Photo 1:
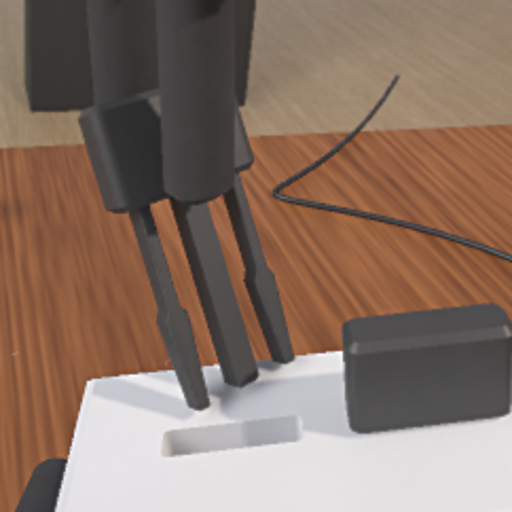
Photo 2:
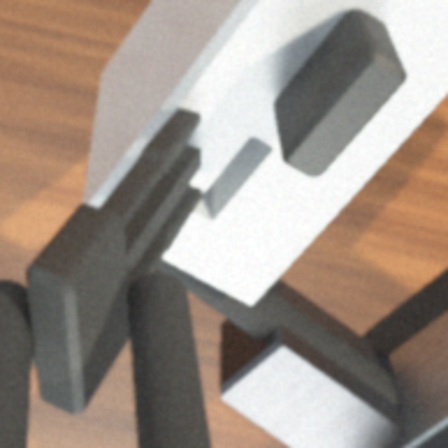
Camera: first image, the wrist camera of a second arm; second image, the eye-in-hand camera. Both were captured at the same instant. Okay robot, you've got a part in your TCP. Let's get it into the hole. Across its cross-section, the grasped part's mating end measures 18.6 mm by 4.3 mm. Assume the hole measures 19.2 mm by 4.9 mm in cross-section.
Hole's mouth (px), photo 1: (232, 435)
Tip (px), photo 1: (243, 382)
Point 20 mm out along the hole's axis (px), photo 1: (218, 314)
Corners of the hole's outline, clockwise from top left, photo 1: (163, 431), (301, 414), (304, 440), (160, 458)
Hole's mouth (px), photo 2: (231, 179)
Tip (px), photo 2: (190, 152)
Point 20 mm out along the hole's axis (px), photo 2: (238, 268)
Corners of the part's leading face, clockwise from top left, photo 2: (177, 106), (201, 112), (203, 197), (180, 190)
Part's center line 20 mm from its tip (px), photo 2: (137, 226)
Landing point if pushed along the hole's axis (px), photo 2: (190, 148)
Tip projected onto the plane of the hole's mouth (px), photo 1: (243, 388)
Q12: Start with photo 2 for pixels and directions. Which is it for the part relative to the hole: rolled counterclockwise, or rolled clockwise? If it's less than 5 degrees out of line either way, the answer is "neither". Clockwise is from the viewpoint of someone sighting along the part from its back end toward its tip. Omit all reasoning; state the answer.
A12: Counterclockwise
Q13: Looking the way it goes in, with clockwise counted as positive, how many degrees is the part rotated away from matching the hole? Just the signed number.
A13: -34
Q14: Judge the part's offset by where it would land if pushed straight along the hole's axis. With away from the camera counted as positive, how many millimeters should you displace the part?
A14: 6.5 mm
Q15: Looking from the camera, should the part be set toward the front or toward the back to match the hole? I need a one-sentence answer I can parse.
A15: It should be set toward the back.
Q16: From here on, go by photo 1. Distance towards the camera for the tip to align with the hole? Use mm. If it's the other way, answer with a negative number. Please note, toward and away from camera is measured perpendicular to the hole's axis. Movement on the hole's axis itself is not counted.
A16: 8.9
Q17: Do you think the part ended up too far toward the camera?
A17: No
